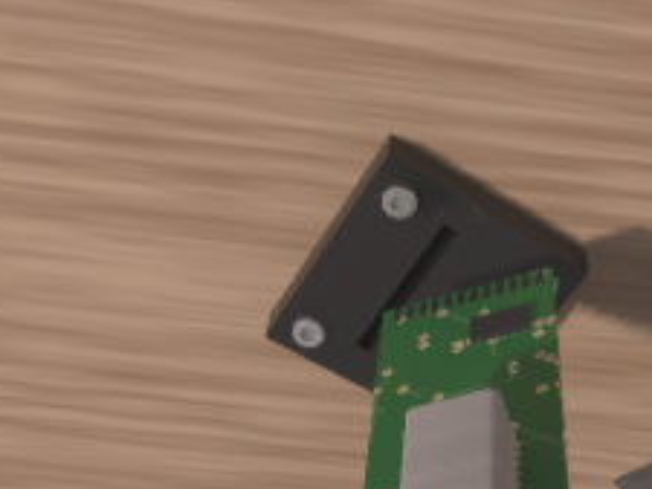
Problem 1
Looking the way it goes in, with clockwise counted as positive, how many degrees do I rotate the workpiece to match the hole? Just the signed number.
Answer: -39
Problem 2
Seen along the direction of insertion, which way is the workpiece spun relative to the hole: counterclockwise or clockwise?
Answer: It's spun clockwise.
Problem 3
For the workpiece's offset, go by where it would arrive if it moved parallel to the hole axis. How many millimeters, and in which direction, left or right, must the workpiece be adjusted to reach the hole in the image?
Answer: 9.8 mm, left
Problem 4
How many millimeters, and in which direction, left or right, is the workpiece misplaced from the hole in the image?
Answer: 9.8 mm, right
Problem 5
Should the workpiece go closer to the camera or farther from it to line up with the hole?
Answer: Farther
